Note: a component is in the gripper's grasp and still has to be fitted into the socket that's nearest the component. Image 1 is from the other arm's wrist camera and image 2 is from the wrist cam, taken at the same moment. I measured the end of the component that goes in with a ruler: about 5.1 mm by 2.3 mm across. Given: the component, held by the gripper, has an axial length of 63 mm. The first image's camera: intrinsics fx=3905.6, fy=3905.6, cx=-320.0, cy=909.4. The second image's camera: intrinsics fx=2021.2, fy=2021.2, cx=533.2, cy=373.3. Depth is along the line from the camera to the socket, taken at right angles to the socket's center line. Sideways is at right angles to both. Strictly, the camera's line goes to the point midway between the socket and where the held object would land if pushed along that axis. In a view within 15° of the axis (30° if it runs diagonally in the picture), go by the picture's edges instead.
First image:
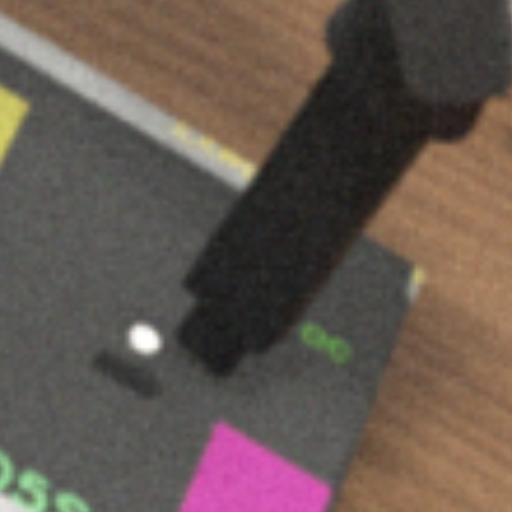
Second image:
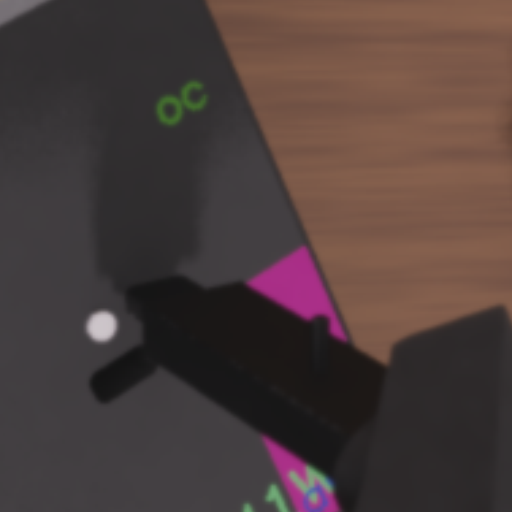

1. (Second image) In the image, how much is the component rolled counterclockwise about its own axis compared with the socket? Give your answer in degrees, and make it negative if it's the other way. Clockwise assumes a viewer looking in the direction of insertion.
-20

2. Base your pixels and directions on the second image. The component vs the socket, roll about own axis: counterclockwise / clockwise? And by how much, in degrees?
Clockwise, 20°

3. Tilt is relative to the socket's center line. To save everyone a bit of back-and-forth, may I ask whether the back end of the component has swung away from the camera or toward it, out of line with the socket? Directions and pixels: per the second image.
Away

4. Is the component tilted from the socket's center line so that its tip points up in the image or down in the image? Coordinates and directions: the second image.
Up
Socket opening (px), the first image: (127, 375)
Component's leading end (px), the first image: (204, 351)
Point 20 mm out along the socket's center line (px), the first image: (261, 187)
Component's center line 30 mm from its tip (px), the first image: (386, 92)
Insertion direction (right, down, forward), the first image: [-0.37, 0.54, 0.76]
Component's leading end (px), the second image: (156, 294)
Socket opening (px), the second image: (124, 373)
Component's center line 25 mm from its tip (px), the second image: (353, 417)
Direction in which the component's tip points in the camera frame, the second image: [-0.62, -0.34, 0.71]
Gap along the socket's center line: 1.8 mm
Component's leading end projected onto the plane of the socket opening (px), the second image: (144, 290)
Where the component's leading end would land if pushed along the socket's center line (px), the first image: (192, 367)

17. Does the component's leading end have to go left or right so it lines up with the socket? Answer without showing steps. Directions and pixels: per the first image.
Left
